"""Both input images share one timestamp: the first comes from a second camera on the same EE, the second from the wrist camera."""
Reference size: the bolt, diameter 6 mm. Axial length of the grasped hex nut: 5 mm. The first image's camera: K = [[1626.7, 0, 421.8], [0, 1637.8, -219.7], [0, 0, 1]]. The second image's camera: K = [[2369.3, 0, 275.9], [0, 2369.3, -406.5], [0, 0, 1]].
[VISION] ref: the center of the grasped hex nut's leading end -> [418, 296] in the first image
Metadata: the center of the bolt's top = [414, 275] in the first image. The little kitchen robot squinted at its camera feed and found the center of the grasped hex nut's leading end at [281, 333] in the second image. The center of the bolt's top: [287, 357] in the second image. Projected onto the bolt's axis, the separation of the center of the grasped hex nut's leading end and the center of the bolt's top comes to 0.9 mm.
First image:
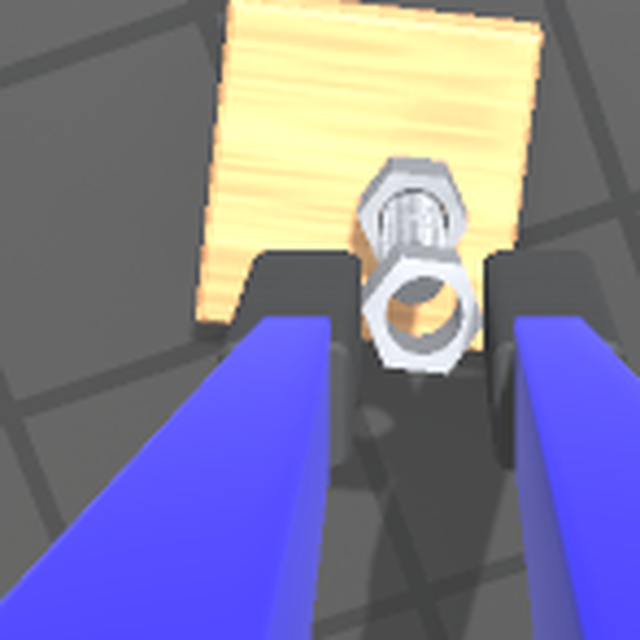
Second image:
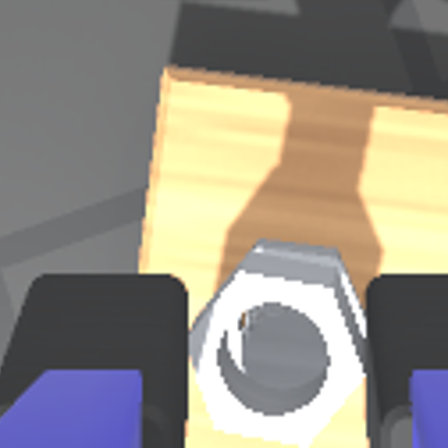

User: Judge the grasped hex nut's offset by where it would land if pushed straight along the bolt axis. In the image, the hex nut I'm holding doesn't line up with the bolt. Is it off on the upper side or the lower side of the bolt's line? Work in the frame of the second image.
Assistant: upper
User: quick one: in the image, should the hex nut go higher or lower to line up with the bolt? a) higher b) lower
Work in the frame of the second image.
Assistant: b
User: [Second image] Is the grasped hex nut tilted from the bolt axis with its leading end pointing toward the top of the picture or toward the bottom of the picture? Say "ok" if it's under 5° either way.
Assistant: up
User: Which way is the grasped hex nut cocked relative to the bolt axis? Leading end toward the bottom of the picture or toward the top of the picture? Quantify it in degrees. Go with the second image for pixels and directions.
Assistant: up, 7°
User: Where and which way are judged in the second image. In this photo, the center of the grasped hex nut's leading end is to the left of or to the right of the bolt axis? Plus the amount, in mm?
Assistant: 0 mm
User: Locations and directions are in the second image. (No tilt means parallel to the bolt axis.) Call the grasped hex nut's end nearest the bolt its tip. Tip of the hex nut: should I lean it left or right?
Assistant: Left.
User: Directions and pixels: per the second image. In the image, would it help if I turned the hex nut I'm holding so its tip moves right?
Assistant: No
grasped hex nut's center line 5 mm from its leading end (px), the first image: [424, 315]
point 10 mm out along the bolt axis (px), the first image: [416, 326]
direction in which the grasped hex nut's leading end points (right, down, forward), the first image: [-0.10, -0.01, 1.00]
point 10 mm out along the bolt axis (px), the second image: [284, 389]
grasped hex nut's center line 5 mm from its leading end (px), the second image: [273, 358]
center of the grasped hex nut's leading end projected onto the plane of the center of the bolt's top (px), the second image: [281, 331]
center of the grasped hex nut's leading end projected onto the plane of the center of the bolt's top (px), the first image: [418, 292]
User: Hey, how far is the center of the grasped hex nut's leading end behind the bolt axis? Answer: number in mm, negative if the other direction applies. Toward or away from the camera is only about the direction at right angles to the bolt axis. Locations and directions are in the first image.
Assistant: +2
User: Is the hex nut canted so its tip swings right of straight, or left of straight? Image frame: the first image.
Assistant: Left
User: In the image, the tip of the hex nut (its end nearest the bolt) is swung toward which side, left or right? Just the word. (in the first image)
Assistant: left
